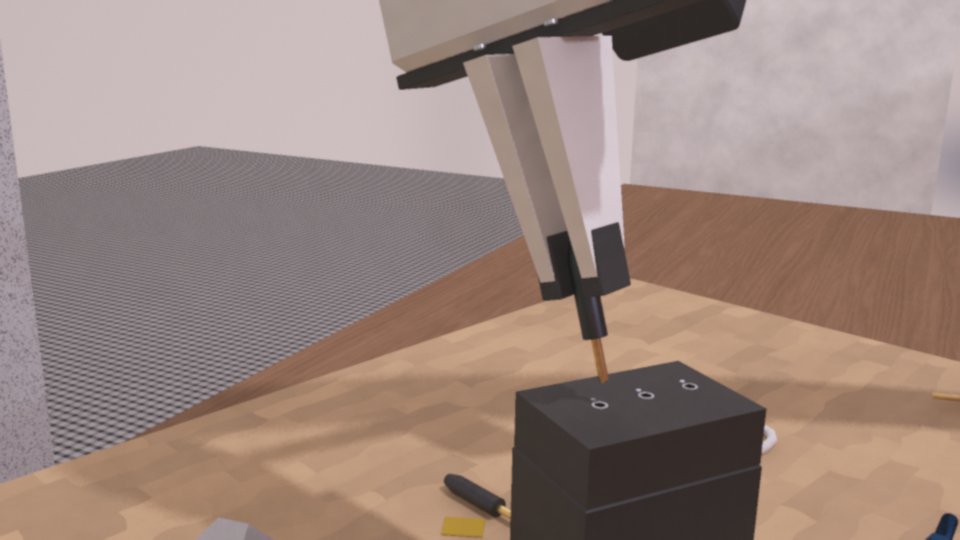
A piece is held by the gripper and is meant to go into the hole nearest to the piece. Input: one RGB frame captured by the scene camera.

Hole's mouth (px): [599, 405]
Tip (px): [604, 381]
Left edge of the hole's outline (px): [594, 404]
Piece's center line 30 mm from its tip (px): [589, 306]
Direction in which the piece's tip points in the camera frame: [0.20, 0.98, 0.09]
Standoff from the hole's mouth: 8.7 mm
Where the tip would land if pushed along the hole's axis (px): [603, 402]
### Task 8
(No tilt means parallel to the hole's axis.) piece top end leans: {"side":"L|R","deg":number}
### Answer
{"side":"L","deg":14.0}
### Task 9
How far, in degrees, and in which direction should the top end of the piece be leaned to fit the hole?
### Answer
14.0° to the right
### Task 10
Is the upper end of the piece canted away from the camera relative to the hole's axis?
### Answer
Yes
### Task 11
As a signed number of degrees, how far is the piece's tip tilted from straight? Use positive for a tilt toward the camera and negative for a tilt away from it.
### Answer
+9.2°
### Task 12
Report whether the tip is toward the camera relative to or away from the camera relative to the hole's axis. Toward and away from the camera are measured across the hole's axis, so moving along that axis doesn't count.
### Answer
Away
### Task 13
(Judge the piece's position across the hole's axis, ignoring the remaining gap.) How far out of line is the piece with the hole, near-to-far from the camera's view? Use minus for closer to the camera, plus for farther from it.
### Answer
+2.5 mm
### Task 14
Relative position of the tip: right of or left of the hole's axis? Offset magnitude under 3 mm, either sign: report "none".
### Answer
none
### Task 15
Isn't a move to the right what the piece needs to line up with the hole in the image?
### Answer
No
